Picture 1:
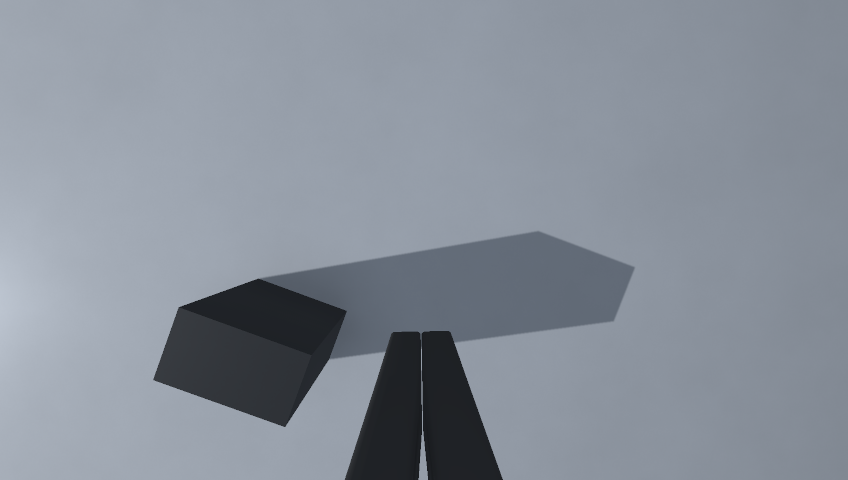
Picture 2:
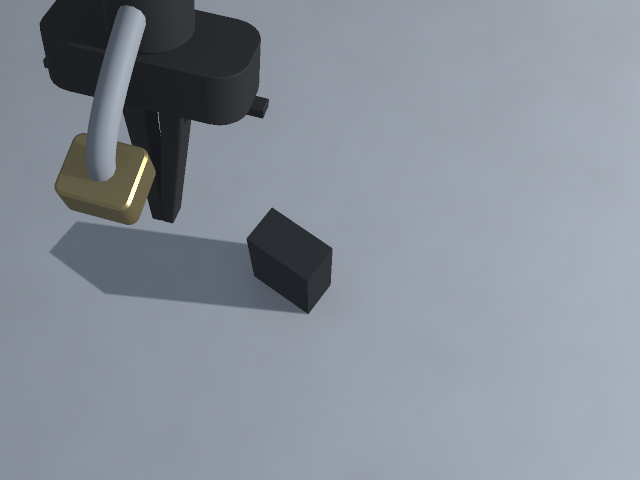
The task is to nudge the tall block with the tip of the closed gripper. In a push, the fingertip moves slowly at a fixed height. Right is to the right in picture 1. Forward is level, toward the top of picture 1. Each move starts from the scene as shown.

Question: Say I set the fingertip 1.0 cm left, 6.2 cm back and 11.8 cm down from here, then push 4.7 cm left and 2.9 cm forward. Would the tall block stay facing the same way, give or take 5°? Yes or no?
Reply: Yes

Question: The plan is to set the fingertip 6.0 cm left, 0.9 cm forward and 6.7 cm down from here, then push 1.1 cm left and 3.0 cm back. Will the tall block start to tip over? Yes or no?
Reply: Yes

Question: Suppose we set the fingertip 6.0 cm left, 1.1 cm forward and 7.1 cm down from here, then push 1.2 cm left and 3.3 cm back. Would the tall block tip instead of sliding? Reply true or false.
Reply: true

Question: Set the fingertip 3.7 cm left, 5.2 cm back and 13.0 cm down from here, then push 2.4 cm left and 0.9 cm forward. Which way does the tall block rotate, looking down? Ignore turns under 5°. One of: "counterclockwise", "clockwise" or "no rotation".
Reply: clockwise

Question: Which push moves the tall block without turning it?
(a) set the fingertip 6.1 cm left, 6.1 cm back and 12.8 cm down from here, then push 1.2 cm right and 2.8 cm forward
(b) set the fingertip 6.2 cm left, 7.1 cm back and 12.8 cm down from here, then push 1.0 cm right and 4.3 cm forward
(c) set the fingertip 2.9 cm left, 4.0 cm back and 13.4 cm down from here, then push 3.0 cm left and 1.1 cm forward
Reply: (c)

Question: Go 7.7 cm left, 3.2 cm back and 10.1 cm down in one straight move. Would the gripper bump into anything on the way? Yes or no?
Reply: Yes
